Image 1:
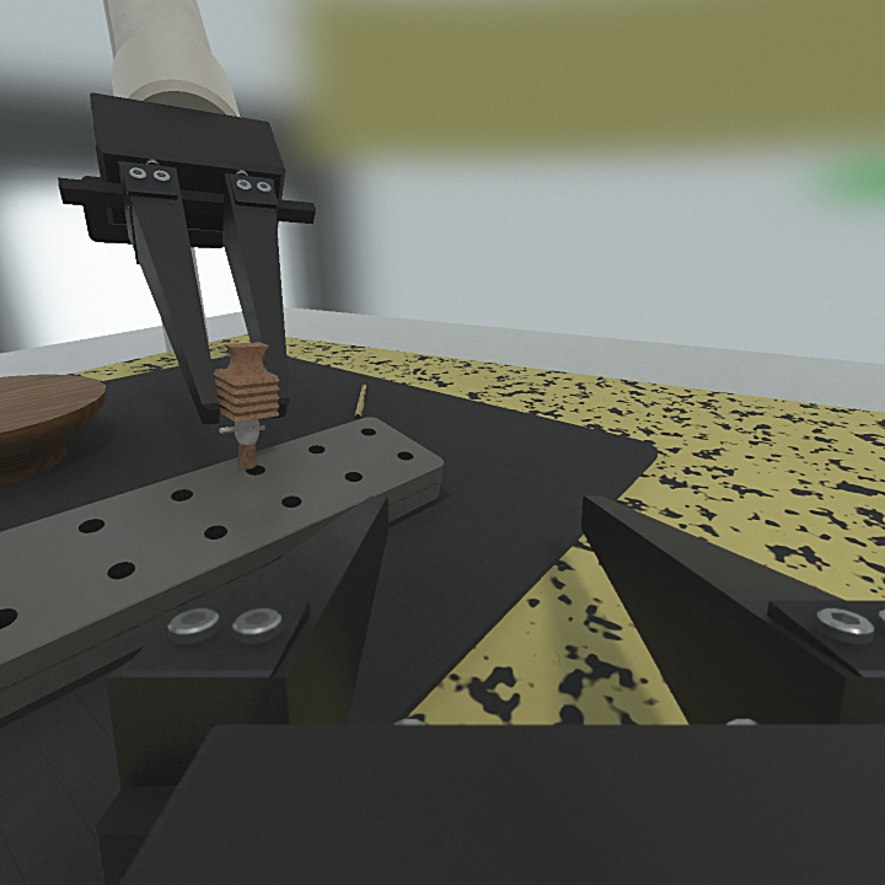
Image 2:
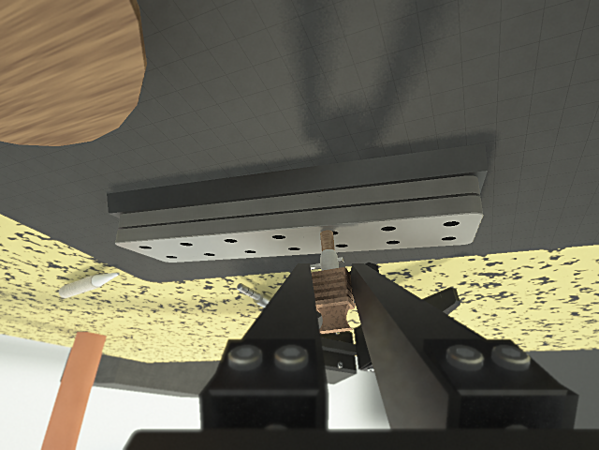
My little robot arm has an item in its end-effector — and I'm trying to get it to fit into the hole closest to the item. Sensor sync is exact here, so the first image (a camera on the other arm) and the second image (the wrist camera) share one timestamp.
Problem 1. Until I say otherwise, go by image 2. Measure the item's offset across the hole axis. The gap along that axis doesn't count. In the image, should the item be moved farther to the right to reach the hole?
Yes
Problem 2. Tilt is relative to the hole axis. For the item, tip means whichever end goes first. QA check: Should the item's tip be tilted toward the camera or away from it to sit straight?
The tip should be tilted 8° toward the camera.
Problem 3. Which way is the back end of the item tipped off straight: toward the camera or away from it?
The back end is tipped toward the camera.
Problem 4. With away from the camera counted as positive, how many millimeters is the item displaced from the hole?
-2.8 mm
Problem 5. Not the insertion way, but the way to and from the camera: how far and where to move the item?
2.8 mm farther from the camera
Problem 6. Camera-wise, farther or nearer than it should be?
Nearer
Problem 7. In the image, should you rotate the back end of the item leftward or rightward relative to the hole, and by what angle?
Leftward, 5°
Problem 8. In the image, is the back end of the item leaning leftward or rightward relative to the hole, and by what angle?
Rightward, 5°
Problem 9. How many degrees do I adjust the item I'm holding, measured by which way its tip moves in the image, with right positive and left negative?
5°
